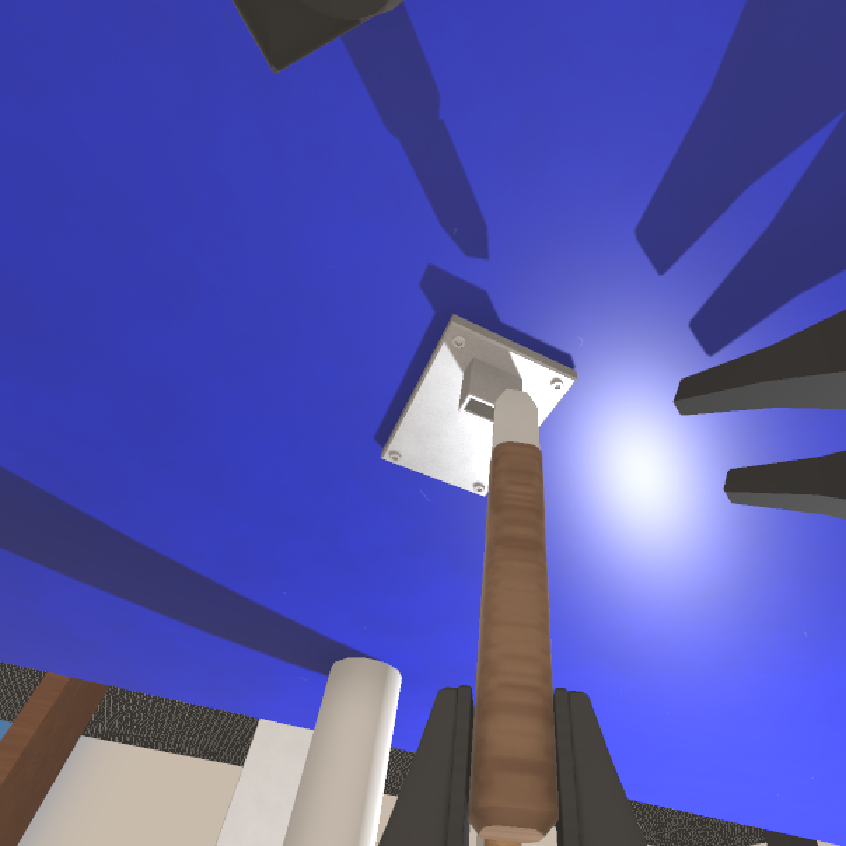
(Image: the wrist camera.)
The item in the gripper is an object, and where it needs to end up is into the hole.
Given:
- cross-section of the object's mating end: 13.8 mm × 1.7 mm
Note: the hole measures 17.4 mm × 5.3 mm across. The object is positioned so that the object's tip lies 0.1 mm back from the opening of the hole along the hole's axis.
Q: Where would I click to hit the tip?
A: (516, 391)
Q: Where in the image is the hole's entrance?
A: (490, 413)
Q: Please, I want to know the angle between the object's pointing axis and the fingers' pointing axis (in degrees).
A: 2
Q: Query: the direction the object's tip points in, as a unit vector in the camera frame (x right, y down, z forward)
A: [0.06, -0.66, 0.75]
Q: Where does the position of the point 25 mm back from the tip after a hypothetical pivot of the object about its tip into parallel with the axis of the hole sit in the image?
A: (515, 443)
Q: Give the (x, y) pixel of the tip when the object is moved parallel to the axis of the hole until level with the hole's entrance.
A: (516, 390)
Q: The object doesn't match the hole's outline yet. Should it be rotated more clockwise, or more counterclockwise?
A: It should be rotated more clockwise.
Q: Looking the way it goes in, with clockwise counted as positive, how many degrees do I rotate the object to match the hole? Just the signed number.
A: +19
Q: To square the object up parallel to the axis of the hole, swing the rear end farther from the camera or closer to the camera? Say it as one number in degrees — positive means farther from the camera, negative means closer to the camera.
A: 0
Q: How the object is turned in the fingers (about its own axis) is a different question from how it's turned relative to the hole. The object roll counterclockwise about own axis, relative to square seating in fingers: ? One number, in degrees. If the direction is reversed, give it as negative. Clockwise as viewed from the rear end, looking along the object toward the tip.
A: -10
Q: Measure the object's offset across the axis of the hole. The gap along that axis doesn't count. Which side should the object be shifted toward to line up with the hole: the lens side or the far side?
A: the far side
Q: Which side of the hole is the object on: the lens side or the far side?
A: the lens side
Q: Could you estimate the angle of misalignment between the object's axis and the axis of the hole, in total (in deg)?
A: 0
